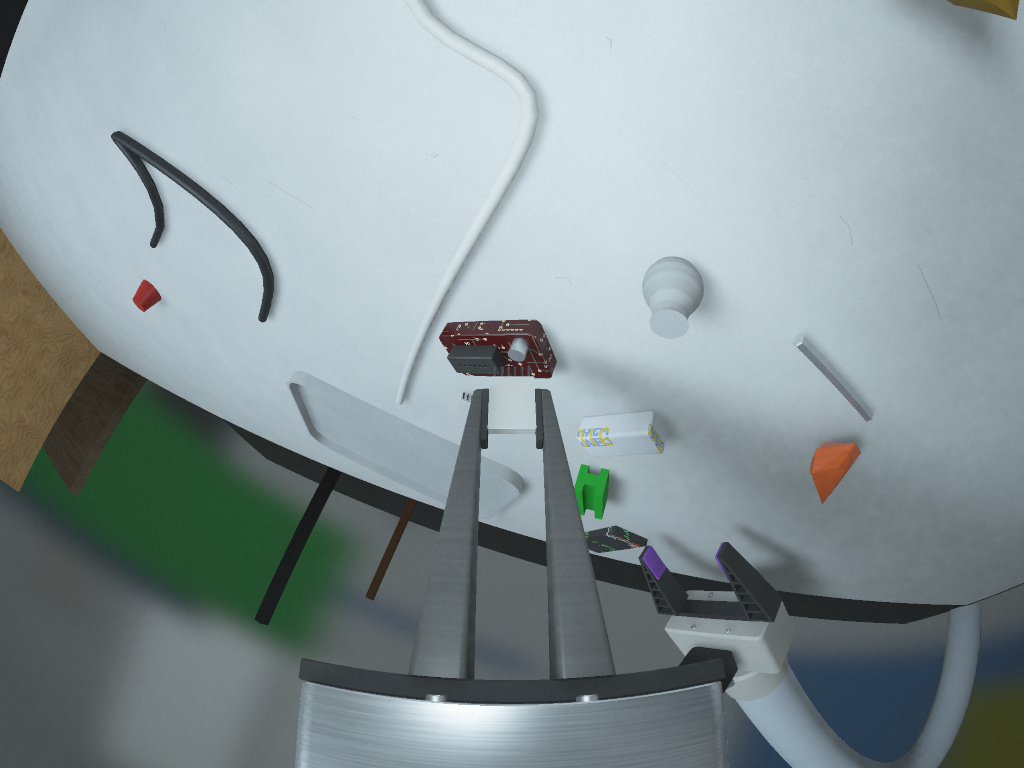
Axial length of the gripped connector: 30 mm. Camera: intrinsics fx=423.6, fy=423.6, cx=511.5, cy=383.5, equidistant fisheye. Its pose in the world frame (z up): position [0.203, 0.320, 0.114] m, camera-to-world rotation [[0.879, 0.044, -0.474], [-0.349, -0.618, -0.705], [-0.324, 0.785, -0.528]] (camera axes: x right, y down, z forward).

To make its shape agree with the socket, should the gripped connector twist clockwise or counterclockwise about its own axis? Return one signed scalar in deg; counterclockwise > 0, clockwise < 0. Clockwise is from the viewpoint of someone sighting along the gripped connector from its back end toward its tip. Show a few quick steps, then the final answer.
Across its tip, its midline runs from [494, 367] to [529, 367]
Matched to the socket, that would run from [495, 371] to [528, 363]
So it's rolled about 20° clockwise
So: 20
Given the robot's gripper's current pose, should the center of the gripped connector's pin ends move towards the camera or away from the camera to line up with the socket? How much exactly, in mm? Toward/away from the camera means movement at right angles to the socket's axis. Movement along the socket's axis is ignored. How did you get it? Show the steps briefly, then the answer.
Tip at [512, 367], socket at [473, 366]
Gap along the axis ≈ 7.5 mm
Pushed straight in, it lands at [518, 352]
Its miss has a component of 30.9 px towards the camera
Scale that way ≈ 1.35 px/mm
Offset = 30.9 / 1.35 = 22.9 mm
So: away, 22.9 mm
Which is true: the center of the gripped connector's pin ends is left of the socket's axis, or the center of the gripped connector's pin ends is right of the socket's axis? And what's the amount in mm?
right, 14.6 mm
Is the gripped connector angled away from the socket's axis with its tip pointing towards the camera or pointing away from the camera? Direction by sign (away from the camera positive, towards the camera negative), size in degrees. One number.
13
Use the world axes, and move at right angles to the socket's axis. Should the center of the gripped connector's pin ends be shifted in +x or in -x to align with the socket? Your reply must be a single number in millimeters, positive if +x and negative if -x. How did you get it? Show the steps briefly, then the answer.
Move right ≈ -14.6 mm, along [0.79, -0.62, 0.00]
Move away from the camera ≈ 22.9 mm, along [-0.62, -0.79, 0.00]
x: -14.6 × 0.79 + 22.9 × -0.62 = -25.7 mm
So: -25.7
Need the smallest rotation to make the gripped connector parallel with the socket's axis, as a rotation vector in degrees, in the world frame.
[0, -20, 0]
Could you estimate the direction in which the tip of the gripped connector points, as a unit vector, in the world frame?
[-0.35, -0.01, -0.94]
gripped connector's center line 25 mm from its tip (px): [512, 419]
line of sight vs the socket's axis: 58 degrees
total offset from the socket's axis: 27.2 mm
